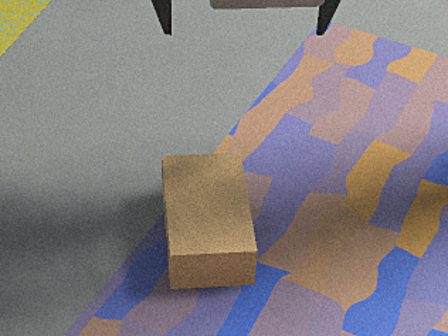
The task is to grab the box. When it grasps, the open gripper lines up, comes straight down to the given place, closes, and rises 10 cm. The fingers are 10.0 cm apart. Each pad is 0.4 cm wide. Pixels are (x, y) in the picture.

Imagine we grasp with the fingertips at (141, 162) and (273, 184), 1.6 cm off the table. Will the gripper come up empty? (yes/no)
yes
